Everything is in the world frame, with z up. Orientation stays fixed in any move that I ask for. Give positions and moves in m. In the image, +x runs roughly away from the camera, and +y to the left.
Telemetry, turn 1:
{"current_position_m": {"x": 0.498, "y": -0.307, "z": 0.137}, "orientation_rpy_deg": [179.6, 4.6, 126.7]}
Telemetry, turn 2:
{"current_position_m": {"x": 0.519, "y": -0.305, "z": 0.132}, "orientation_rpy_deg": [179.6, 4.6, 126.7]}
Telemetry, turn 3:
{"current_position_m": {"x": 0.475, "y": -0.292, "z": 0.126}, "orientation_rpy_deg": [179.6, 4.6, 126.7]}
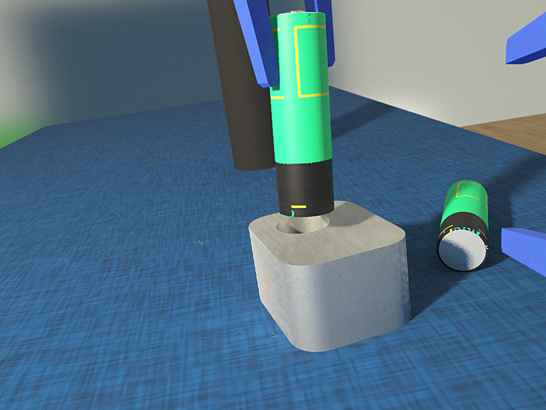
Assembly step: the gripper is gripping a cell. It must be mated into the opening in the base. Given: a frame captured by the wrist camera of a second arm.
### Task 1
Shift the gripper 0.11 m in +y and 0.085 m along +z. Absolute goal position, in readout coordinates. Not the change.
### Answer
{"x": 0.475, "y": -0.182, "z": 0.211}

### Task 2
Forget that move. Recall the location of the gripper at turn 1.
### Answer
{"x": 0.498, "y": -0.307, "z": 0.137}
